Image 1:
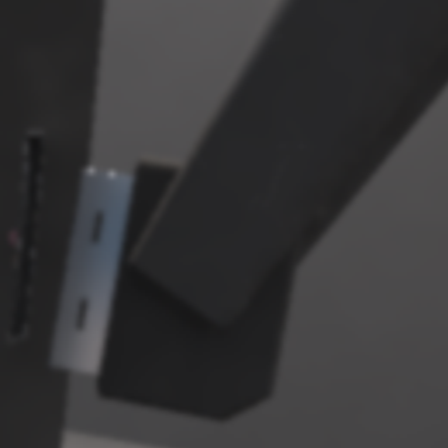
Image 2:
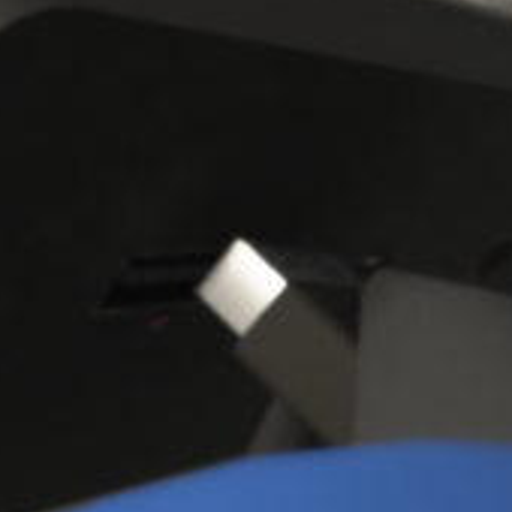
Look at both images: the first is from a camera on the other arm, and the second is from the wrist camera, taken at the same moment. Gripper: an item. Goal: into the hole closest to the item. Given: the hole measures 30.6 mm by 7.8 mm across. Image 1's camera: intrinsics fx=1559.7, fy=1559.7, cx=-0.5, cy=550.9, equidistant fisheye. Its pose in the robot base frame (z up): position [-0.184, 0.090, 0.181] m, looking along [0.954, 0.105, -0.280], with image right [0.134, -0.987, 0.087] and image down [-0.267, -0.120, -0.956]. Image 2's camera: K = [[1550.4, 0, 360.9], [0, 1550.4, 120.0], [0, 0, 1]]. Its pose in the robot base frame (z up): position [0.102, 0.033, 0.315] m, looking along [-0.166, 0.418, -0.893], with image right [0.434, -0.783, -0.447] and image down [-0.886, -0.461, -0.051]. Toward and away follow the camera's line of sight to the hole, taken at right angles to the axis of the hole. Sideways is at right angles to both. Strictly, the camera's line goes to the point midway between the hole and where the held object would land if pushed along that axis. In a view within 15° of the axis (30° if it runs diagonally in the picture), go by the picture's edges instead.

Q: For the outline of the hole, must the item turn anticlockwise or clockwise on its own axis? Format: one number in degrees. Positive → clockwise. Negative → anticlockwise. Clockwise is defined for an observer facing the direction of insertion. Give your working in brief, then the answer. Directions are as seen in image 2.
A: Across its leading end, its midline runs from (250, 295) to (289, 247)
Matched to the hole, that would run from (252, 295) to (287, 247)
So it's rolled about 8° clockwise
So: -8

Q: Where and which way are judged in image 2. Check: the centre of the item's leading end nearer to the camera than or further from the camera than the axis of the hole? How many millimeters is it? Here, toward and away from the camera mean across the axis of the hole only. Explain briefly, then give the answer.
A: Image 2: leading end at (269, 271), hole at (189, 277)
Image 1: leading end at (71, 268), hole at (26, 236)
Let g be the gap along the axis, d the offset away from image 2's camera, and s the offset downward in image 2
s ≈ -7.1 mm
In image 2 it looks 6.0 mm out along the axis: 0.92 g + 0.39 d + 0.01 s = 6.0
In image 1 it looks 4.0 mm across the axis (down is positive): 0.95 d - 0.31 s = 4.0
Solving: g = 5.8 mm, d = 1.9 mm
So: 1.9 mm further

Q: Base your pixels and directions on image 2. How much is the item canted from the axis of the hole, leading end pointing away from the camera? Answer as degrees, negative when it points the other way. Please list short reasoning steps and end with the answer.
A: If it were straight, the item would be seen about 69° from end-on
It's seen about 71° from end-on
Its back end leans 71 - 69 = 2° further from the camera, so its leading end points nearer to the camera
So: -2

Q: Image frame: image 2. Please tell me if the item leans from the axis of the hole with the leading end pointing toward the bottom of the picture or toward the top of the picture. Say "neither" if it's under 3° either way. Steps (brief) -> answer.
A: Leading end at (269, 271)
10 mm back along its center line: (330, 328)
If it were straight, that would be at (328, 328)
The difference has a component of 1.7 px toward the top of the picture
At about 8.81 px/mm, that's 1.7 / 8.81 = 0.2 mm
Its back end leans asin(0.2 / 10) = 1° that way, so its leading end points toward the bottom of the picture
So: neither

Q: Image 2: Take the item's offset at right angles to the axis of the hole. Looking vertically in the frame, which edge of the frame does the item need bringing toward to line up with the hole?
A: The bottom edge
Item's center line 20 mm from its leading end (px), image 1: (199, 291)
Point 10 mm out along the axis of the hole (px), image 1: (91, 244)
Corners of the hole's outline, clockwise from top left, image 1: (28, 134), (43, 135), (25, 334), (9, 339)
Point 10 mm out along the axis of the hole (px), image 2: (246, 335)
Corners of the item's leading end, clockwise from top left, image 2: (237, 238), (333, 254), (297, 299), (195, 290)
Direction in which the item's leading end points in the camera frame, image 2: [-0.71, -0.62, 0.34]
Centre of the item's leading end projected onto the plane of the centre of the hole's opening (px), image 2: (237, 239)
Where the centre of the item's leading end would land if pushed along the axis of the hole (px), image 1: (35, 263)

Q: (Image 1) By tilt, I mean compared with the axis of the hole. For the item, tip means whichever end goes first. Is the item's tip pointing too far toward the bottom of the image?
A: No

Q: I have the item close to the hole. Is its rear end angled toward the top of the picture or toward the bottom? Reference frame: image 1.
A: Bottom
